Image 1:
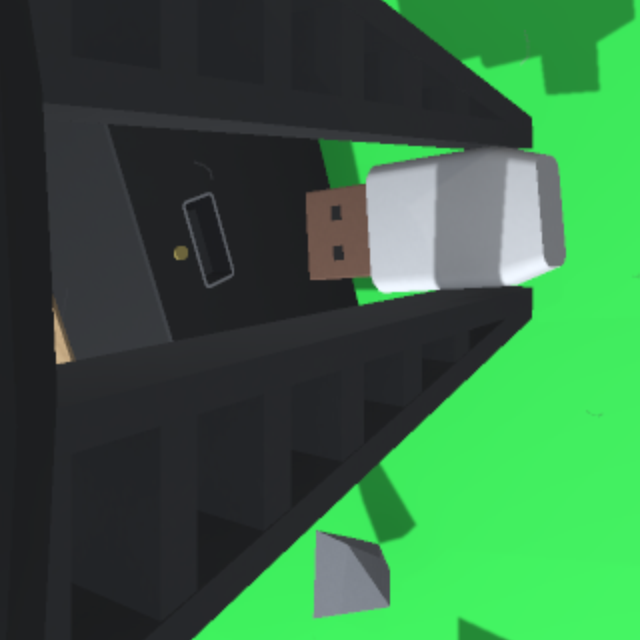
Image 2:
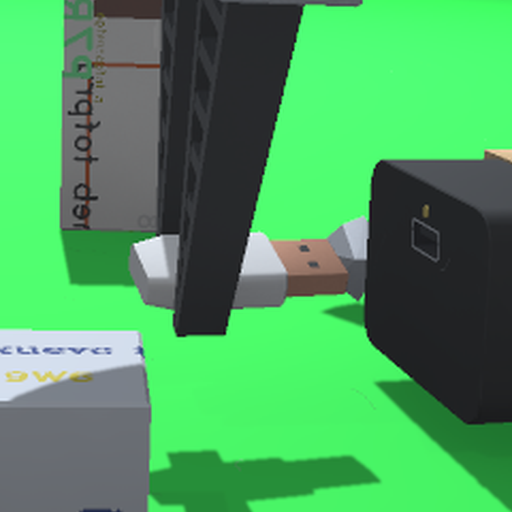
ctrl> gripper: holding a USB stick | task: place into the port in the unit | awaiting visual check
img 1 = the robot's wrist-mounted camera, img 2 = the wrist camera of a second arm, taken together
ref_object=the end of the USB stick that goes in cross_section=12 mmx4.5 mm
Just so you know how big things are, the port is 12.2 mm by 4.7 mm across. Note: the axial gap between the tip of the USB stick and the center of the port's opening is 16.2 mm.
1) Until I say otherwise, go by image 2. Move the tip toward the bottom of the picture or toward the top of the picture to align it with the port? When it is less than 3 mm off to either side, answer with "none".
up
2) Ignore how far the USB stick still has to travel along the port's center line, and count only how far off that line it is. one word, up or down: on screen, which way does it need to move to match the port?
up
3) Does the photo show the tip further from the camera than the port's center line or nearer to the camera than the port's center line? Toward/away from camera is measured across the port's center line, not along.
further
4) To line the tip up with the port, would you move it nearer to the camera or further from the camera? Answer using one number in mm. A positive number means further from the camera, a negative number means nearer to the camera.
-2.6
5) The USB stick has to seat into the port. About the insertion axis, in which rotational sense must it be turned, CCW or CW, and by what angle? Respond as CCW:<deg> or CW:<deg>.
CCW:19
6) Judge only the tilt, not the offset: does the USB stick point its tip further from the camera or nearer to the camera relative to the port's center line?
further
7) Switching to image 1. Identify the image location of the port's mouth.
(209, 240)
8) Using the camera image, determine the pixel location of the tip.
(318, 236)
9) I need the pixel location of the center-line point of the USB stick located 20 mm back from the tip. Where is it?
(434, 223)
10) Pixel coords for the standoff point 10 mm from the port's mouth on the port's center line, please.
(258, 238)
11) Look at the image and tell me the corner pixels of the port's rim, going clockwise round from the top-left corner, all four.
(184, 204), (210, 194), (232, 273), (207, 286)
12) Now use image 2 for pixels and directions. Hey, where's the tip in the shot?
(336, 266)
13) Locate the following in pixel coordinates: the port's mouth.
(425, 239)
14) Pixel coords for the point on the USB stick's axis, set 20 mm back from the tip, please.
(230, 270)
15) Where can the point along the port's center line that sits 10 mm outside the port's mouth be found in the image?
(373, 240)
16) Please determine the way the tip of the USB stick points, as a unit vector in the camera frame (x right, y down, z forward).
[0.93, -0.02, 0.36]
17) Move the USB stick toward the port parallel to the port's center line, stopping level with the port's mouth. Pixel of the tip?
(420, 263)
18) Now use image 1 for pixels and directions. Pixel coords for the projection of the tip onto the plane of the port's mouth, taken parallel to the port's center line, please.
(237, 238)
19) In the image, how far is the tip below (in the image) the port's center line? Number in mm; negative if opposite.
-0.2
